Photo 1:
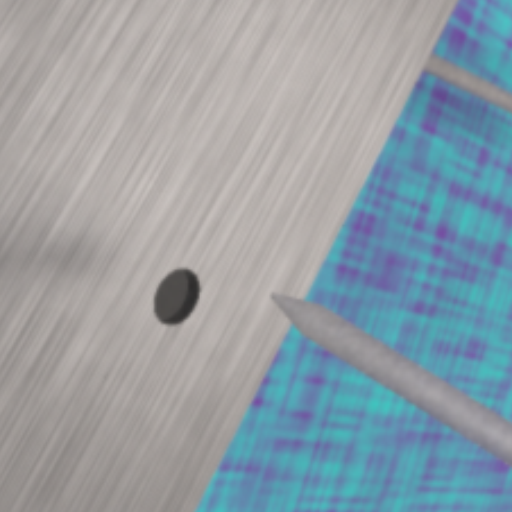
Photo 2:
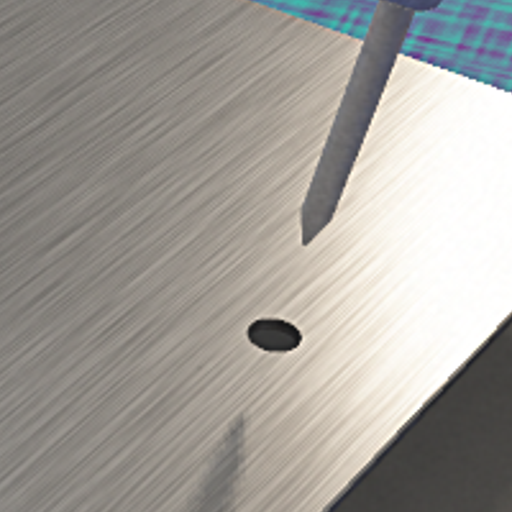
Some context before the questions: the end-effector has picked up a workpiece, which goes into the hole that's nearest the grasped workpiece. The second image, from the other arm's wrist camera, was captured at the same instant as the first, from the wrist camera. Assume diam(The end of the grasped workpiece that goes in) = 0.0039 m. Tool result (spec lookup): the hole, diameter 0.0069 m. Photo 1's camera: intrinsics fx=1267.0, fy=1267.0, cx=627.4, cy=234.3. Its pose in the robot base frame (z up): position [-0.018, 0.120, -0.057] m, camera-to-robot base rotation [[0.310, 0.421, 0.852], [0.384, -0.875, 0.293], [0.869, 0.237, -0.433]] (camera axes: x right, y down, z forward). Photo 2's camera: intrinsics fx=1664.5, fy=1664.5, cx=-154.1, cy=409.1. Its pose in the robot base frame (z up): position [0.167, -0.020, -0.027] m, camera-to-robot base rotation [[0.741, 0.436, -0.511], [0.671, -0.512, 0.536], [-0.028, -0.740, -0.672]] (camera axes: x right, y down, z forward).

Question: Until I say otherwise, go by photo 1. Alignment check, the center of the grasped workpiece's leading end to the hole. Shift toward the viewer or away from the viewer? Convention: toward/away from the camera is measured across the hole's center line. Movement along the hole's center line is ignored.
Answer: Toward

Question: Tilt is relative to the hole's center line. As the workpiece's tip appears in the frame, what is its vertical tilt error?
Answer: Tip tilted up

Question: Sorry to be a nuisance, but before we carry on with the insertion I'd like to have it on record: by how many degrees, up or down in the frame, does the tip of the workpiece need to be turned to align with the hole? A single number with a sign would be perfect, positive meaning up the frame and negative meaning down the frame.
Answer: -11.3°

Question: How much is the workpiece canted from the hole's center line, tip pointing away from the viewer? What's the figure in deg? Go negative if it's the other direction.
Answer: -10.1

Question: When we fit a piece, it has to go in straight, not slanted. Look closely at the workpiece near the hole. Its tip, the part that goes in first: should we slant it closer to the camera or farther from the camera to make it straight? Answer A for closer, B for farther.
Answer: B

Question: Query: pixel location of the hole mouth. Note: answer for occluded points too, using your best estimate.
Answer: (177, 296)

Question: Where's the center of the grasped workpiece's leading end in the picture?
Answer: (271, 294)

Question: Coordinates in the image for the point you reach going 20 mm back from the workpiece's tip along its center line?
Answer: (411, 382)

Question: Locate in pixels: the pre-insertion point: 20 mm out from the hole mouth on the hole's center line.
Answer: (307, 344)

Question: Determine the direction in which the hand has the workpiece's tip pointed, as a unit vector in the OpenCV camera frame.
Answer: [-0.84, -0.46, 0.30]

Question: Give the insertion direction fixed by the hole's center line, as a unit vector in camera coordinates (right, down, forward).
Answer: [-0.87, -0.24, 0.43]

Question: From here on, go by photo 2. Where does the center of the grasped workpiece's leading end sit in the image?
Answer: (304, 243)

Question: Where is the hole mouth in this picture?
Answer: (274, 335)

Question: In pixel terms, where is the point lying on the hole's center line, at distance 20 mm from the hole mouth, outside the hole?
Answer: (298, 207)

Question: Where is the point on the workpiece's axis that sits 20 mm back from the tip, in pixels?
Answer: (347, 134)

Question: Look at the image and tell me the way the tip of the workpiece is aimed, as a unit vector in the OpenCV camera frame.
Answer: [-0.01, 0.54, 0.84]

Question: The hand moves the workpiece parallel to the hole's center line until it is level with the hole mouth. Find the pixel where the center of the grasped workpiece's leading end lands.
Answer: (289, 320)

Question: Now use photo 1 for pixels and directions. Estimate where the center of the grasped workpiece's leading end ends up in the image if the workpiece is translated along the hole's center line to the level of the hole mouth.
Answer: (193, 267)

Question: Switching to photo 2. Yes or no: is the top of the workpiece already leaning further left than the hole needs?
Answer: no
